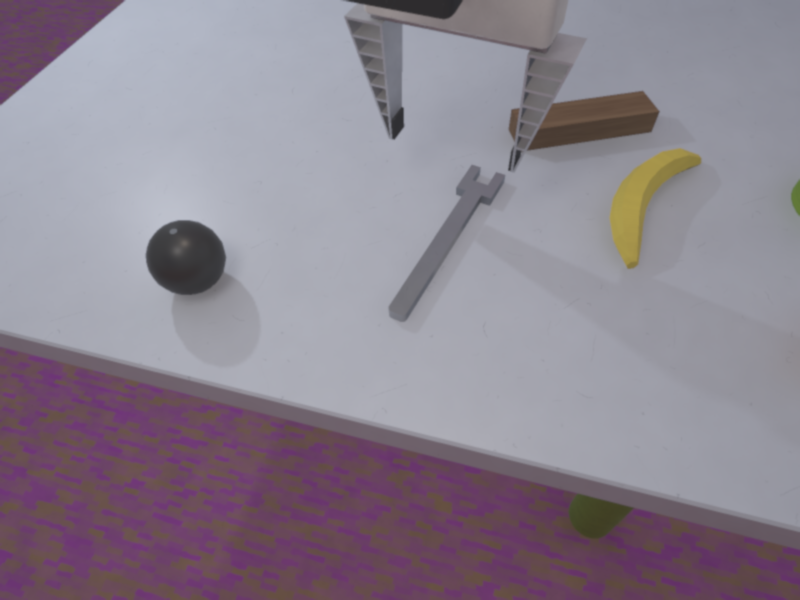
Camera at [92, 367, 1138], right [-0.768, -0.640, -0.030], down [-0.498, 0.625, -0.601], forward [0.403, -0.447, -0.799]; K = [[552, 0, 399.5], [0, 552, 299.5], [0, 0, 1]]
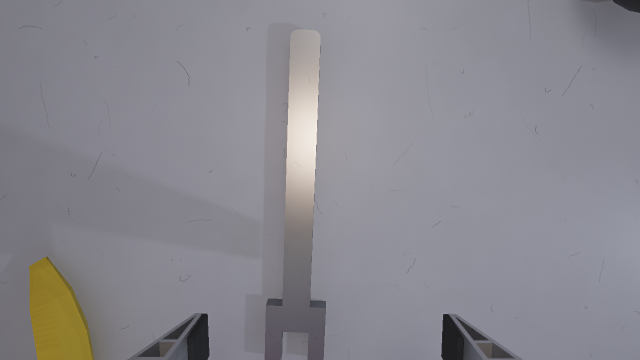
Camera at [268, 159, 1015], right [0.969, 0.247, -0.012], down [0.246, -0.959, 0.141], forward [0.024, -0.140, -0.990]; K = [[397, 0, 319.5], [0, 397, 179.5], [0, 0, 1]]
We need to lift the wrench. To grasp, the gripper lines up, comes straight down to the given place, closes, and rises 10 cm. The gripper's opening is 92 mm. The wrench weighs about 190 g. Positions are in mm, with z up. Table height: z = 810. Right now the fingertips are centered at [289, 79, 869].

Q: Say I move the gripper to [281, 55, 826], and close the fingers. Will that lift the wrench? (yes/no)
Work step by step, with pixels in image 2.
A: Open fingertips: [207, 328] and [387, 328]
Their height above the table: 16 mm
Way in: clear.
Between the pads: nothing. They close 8 mm short of it.
Answer: no
